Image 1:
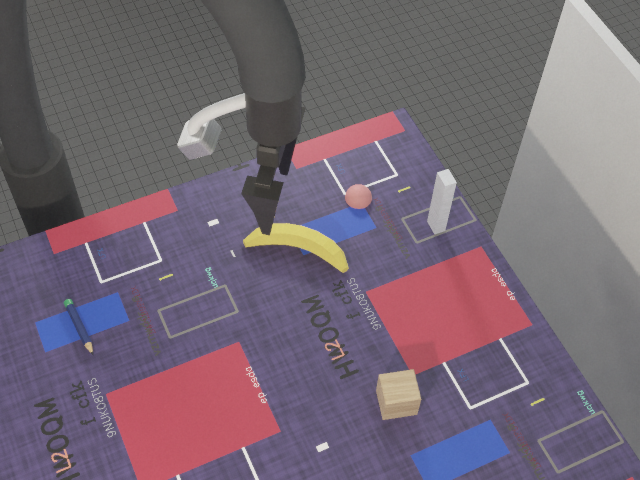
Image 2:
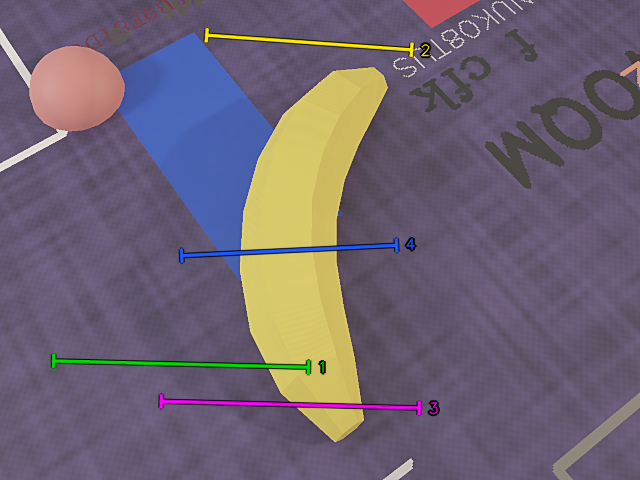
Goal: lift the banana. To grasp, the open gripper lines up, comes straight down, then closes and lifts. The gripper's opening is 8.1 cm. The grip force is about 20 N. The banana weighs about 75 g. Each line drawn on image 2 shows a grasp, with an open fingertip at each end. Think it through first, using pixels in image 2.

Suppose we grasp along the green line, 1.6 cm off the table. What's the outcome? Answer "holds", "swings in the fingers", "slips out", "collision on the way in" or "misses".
Open fingertips: (53, 360) and (308, 367)
Way in: a finger hits the banana at (308, 349).
Answer: collision on the way in
